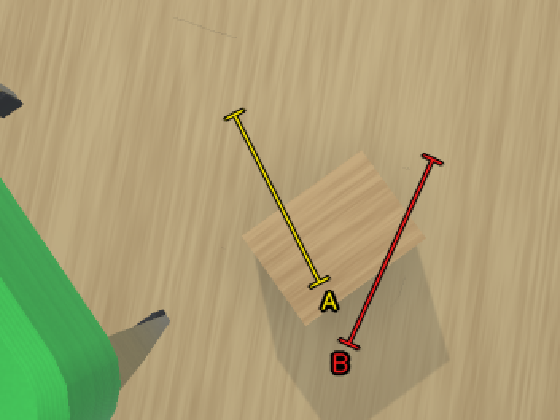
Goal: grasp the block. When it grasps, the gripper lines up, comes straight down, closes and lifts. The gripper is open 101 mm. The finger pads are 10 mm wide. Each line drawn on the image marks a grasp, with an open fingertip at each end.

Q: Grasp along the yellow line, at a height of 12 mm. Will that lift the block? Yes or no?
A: No
